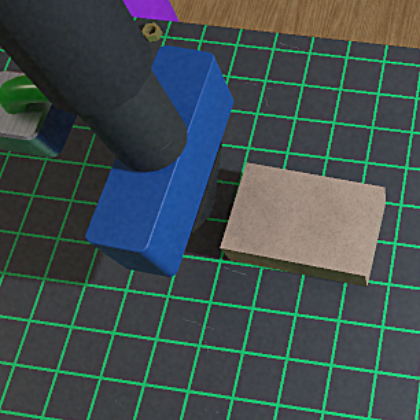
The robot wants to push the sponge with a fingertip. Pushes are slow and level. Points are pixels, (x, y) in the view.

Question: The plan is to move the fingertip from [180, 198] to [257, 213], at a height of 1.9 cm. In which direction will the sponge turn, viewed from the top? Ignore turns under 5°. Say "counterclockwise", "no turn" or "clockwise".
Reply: no turn

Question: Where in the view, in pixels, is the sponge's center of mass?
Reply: [306, 224]

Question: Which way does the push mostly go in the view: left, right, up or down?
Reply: right
